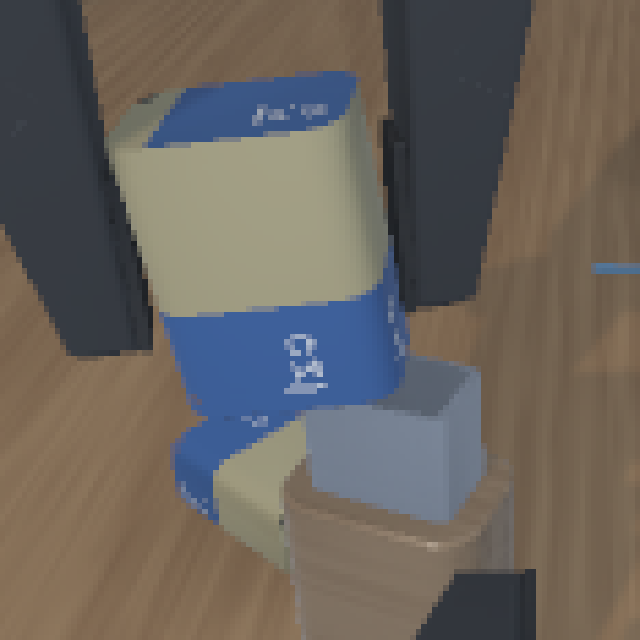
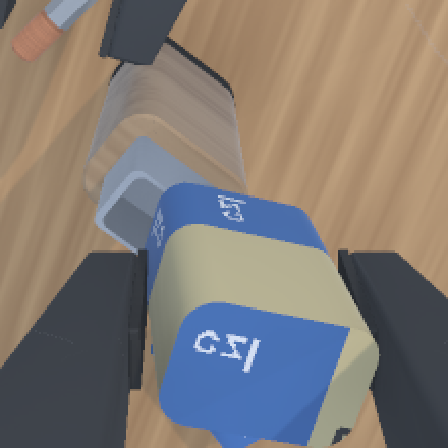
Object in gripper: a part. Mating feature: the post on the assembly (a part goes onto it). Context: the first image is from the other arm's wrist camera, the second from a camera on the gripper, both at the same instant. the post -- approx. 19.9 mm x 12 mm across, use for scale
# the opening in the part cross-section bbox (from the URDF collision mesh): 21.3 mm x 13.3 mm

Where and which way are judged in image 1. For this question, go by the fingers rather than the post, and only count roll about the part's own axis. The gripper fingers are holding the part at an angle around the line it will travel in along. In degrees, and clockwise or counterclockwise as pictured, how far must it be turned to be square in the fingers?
16 degrees, counterclockwise

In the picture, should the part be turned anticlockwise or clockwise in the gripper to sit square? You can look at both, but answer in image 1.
anticlockwise

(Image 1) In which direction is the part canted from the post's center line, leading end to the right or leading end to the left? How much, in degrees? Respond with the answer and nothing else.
Right, 7 degrees

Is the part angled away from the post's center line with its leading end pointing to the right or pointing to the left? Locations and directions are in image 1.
Right

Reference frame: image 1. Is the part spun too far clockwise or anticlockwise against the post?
anticlockwise

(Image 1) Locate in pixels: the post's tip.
(390, 378)

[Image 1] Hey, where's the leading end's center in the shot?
(303, 370)

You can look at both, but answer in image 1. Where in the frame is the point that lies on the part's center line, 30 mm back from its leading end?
(242, 138)

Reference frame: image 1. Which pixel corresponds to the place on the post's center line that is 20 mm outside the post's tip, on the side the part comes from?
(379, 232)

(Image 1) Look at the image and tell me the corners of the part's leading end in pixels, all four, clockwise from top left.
(217, 341), (413, 321), (400, 402), (182, 423)

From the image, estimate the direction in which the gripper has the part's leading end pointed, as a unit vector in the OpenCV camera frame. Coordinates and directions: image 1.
[0.12, 0.86, 0.50]

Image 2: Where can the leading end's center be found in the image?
(227, 242)

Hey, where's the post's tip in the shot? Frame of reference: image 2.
(162, 230)

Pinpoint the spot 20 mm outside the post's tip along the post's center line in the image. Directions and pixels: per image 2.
(158, 296)

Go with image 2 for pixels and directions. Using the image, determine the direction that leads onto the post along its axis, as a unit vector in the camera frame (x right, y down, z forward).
[0.00, -0.24, 0.97]

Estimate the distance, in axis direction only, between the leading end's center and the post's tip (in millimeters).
2.6 mm

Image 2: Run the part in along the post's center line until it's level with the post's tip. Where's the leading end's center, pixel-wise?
(226, 235)

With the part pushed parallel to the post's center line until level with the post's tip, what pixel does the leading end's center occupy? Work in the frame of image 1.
(305, 388)
